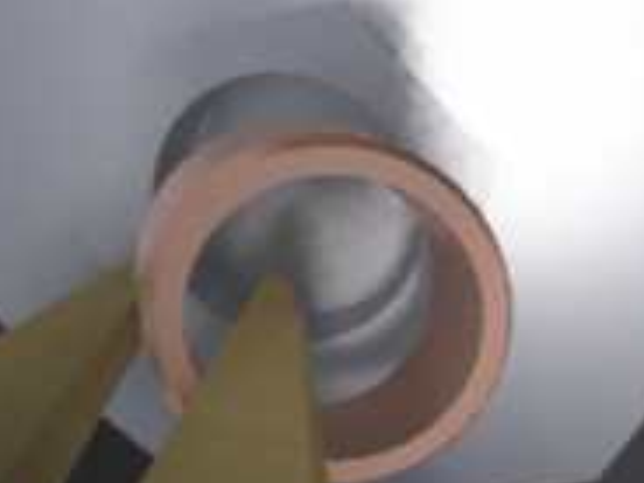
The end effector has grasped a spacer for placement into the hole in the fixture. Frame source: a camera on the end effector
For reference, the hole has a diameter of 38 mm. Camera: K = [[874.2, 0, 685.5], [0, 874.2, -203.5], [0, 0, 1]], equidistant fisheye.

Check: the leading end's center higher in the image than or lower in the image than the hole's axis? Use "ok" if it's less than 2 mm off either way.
lower
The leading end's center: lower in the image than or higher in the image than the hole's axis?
lower
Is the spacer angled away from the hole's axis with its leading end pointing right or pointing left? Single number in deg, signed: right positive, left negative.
-21
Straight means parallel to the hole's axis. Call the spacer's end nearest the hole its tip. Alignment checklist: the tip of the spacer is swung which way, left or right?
left
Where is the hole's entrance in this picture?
(283, 210)
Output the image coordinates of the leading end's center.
(305, 283)
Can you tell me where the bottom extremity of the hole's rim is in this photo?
(287, 341)
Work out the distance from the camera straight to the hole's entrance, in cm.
12.5 cm
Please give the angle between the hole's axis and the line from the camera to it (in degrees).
14°
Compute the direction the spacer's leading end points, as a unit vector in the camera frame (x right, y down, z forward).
[-0.60, 0.23, 0.77]
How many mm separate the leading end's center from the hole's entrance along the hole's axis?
Hard to tell when looking along the axis: probably 14 to 27 mm. A look from the side would help.
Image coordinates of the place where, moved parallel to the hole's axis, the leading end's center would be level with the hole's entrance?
(330, 240)
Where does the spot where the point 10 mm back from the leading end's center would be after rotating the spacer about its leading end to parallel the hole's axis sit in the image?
(291, 307)
